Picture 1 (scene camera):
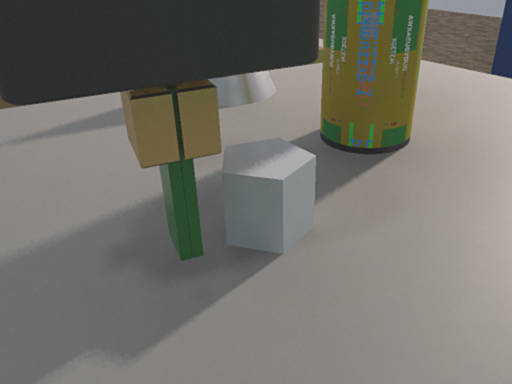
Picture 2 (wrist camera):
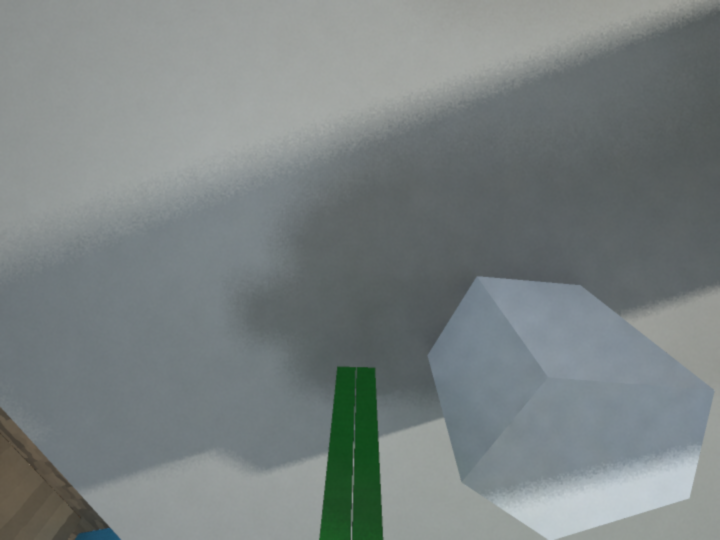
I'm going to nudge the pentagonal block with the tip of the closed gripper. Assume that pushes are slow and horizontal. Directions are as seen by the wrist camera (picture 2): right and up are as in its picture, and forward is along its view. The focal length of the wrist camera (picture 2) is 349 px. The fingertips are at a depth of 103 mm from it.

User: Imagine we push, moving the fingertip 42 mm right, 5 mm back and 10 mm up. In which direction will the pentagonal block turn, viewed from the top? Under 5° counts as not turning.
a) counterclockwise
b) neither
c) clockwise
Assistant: b

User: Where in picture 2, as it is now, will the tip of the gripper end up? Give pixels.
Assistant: (503, 367)

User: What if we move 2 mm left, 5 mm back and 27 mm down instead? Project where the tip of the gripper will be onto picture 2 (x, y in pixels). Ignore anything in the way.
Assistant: (346, 501)

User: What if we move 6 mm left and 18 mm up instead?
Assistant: (333, 337)
